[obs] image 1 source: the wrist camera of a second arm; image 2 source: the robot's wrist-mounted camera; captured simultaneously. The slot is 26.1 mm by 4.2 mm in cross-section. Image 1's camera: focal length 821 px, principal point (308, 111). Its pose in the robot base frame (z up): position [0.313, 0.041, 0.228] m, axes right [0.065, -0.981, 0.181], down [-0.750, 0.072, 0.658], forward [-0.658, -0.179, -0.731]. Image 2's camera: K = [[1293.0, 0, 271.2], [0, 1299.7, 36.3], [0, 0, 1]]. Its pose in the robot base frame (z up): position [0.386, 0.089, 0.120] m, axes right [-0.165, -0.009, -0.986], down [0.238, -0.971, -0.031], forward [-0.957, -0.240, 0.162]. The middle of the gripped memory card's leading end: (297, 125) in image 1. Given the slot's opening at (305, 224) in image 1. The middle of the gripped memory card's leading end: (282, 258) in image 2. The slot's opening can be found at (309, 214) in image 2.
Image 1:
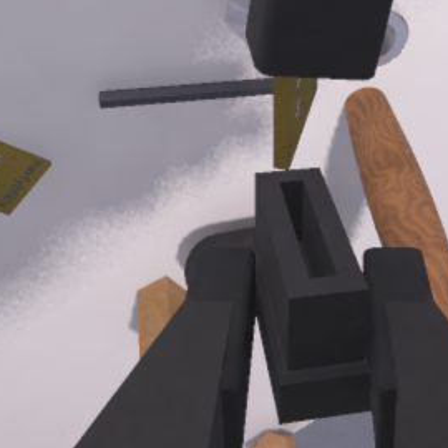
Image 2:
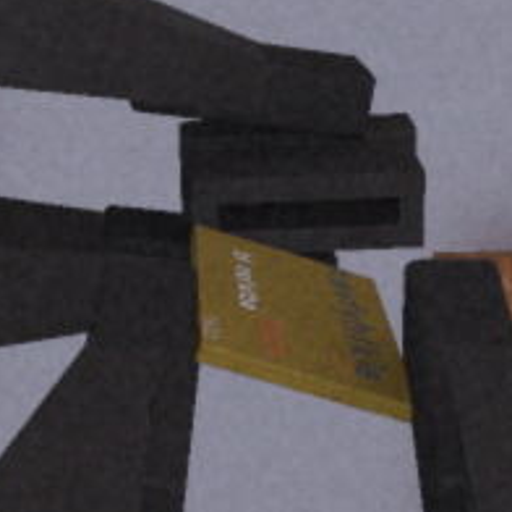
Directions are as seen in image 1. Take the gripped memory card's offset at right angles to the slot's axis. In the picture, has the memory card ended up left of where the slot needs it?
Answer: Yes

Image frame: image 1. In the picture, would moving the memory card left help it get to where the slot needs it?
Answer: No

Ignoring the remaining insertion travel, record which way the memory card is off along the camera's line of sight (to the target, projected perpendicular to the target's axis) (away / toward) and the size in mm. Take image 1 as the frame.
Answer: Toward, 6 mm

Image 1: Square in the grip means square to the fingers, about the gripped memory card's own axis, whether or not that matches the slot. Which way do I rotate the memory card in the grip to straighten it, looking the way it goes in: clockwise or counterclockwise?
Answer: counterclockwise

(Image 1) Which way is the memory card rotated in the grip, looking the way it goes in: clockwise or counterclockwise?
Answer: clockwise

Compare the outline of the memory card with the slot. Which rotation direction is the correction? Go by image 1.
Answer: Counterclockwise

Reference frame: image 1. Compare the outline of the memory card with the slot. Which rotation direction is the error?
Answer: Clockwise
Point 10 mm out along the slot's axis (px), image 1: (307, 171)
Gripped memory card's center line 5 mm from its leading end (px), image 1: (297, 93)
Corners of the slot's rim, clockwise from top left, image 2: (217, 204), (399, 196), (399, 224), (218, 232)
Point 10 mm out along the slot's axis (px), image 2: (316, 242)
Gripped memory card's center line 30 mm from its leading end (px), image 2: (306, 375)
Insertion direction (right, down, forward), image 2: [-0.08, -0.24, 0.97]
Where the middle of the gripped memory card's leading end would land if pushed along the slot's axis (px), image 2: (270, 198)
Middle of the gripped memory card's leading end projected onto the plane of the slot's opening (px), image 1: (295, 247)

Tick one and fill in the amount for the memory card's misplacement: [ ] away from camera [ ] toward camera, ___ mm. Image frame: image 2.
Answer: Toward camera, 4 mm

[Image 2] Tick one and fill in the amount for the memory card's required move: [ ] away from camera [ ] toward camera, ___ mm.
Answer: Away from camera, 4 mm

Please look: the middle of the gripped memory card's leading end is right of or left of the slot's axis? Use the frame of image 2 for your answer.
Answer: Left

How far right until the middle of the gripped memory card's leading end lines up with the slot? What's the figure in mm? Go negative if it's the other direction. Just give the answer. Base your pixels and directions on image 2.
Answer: 5
